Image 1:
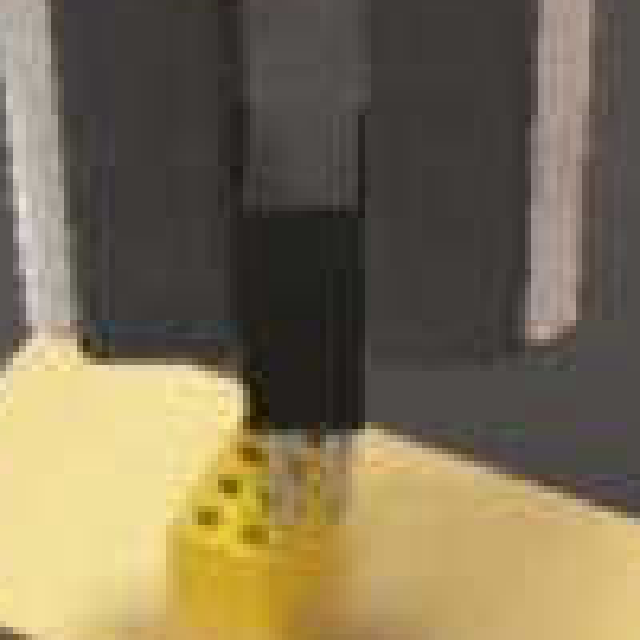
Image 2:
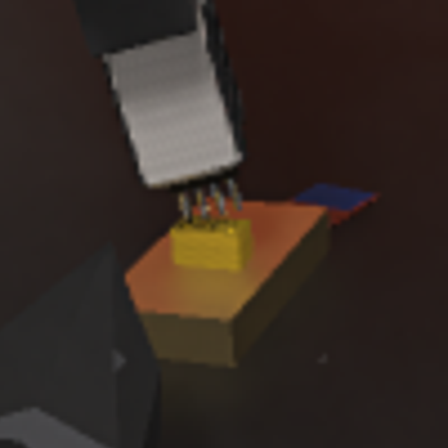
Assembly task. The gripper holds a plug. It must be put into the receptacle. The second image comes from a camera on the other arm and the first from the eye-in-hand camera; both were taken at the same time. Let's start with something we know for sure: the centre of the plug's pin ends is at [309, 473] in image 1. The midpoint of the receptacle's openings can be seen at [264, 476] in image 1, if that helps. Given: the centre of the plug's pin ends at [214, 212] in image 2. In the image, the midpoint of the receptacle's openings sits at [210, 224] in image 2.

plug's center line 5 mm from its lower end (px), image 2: [208, 191]

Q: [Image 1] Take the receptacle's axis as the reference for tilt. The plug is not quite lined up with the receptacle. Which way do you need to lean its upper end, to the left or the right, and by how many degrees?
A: To the right, 4.3°

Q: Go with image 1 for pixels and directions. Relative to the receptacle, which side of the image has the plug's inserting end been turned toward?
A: Right

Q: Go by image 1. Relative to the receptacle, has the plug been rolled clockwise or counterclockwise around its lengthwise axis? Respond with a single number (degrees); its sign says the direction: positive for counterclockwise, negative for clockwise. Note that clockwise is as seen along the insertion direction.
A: 22.6

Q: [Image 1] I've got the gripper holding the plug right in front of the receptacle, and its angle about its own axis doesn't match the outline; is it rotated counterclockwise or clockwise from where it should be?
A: It's rotated 22.6° counterclockwise from where it should be.
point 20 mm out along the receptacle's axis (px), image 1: [275, 260]
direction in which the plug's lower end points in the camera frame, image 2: [0.18, 0.87, 0.45]
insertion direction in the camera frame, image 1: [-0.05, 0.75, 0.66]

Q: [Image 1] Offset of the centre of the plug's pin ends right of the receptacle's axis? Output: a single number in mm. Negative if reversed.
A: 3.2

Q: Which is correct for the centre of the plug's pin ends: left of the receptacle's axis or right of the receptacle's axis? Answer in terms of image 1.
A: right
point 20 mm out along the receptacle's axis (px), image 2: [203, 133]
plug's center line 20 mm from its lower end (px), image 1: [303, 220]
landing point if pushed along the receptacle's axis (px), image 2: [215, 218]
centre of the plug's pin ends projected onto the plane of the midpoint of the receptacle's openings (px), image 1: [308, 487]
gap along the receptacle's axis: 1.5 mm

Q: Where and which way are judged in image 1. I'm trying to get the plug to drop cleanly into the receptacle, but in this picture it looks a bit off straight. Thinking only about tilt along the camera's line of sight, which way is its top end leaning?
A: Away from the camera

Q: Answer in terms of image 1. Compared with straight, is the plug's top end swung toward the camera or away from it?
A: The top end is swung away from the camera.
